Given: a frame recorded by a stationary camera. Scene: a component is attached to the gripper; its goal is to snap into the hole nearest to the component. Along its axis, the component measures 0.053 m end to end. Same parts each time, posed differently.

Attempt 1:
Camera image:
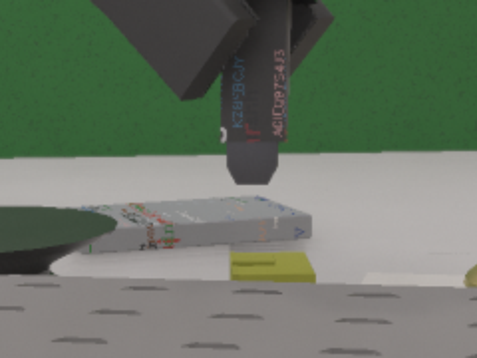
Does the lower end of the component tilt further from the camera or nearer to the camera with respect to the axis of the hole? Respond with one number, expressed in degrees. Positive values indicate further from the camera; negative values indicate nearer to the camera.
-6
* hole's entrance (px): (236, 316)

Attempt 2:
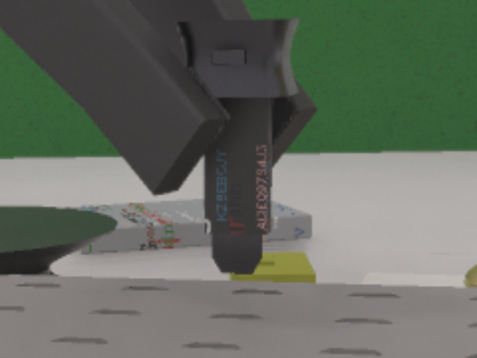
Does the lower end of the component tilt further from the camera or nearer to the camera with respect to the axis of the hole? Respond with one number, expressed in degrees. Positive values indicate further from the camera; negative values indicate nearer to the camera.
0
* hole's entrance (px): (236, 316)

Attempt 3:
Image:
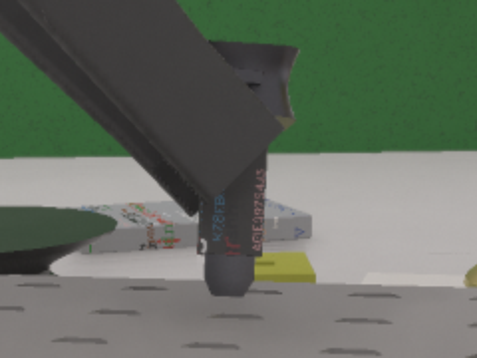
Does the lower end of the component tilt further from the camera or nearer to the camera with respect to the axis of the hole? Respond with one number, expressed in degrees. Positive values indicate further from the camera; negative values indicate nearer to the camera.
-14
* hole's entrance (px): (236, 316)

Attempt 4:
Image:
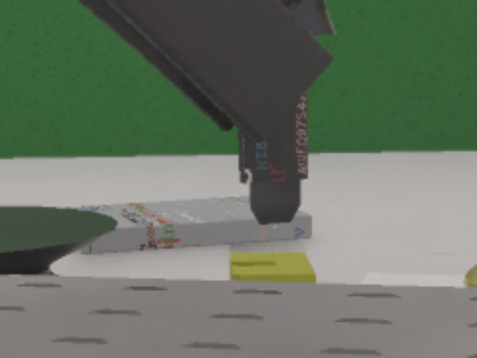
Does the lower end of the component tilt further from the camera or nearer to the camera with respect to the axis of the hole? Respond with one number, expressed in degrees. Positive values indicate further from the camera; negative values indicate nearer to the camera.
0
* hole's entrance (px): (236, 316)

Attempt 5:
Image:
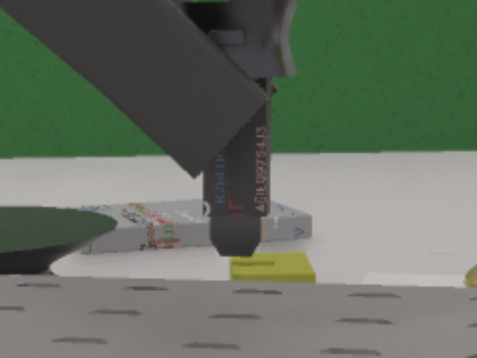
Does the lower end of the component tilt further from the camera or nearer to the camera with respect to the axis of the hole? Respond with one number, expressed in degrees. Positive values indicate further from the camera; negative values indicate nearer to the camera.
0
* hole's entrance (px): (236, 316)

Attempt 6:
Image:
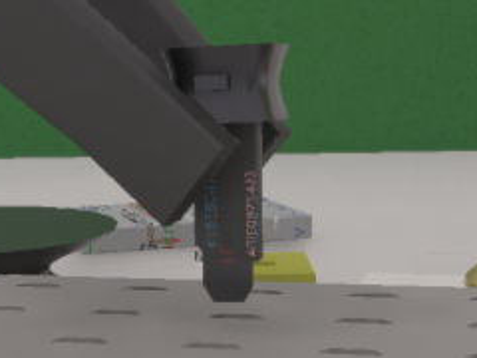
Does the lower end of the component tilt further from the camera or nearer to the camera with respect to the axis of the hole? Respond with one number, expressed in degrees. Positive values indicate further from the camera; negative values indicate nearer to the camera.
-3
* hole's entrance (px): (236, 316)

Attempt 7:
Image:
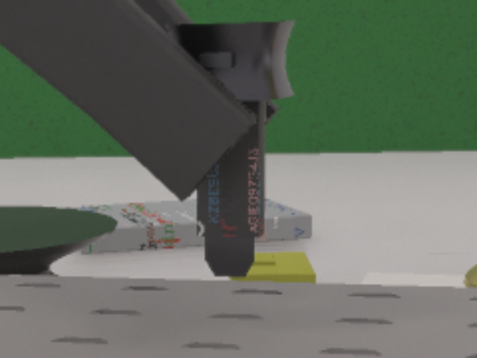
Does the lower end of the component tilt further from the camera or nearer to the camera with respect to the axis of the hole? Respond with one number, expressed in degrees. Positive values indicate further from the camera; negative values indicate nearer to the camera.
0
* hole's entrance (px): (236, 316)

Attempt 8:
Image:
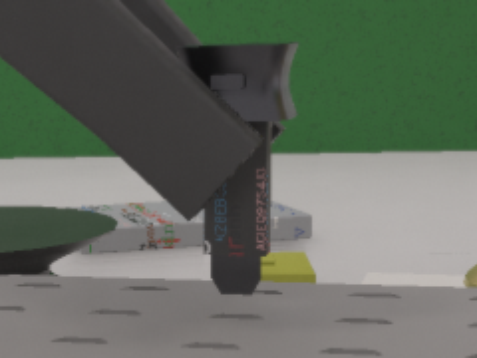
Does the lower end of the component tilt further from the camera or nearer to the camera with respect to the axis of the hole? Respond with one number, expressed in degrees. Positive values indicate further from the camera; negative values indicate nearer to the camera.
0
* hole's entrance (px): (236, 316)
